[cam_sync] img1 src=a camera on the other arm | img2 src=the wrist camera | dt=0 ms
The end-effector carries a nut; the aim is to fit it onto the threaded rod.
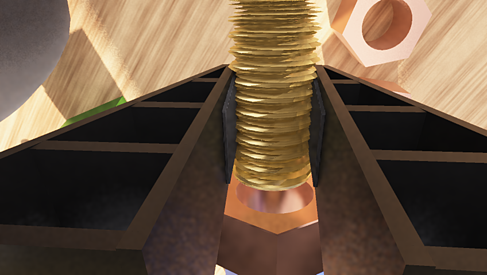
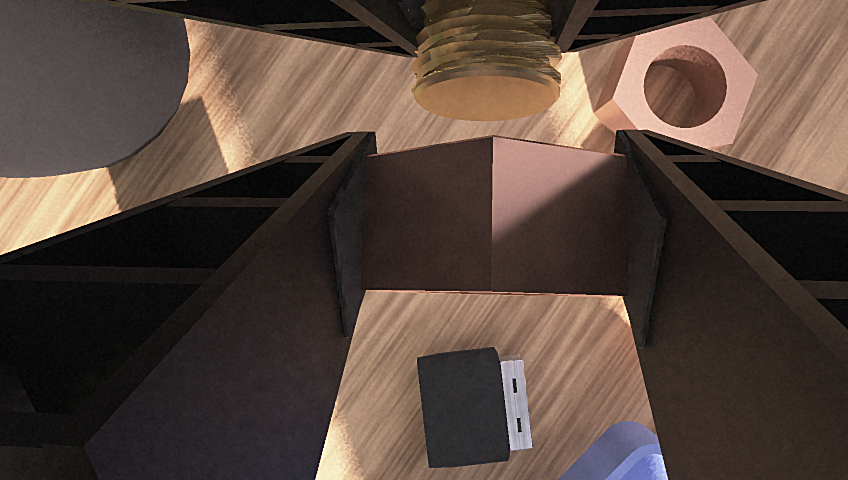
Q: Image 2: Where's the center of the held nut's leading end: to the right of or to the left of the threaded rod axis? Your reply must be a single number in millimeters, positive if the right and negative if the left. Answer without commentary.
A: 1
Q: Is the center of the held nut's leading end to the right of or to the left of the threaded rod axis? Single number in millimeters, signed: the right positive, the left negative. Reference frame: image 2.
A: 1
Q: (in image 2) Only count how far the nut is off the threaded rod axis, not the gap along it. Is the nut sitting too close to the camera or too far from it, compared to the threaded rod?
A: Too far
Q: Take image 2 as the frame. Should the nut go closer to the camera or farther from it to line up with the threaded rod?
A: Closer
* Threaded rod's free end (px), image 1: [271, 171]
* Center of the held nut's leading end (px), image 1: [274, 190]
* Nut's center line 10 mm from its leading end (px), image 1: [273, 221]
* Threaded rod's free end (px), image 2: [485, 101]
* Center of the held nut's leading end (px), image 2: [492, 170]
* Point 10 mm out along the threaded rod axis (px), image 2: [484, 175]
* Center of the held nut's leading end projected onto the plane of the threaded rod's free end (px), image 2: [493, 112]
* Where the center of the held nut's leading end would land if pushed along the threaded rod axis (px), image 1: [274, 163]
